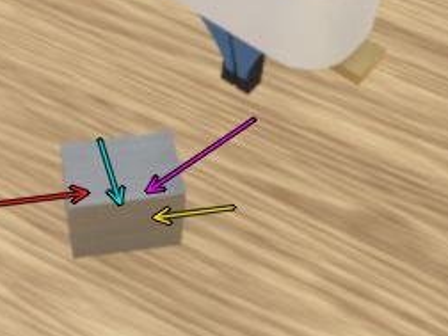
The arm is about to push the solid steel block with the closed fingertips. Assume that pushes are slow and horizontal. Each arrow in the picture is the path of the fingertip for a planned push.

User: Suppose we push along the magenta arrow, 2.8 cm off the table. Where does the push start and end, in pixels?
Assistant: From [253, 119] to [147, 191]

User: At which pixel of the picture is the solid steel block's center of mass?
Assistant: [121, 195]

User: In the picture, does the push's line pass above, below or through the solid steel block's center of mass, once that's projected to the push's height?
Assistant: Below it

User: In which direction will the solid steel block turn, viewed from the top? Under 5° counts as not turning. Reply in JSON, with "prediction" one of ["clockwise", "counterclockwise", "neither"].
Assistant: {"prediction": "clockwise"}
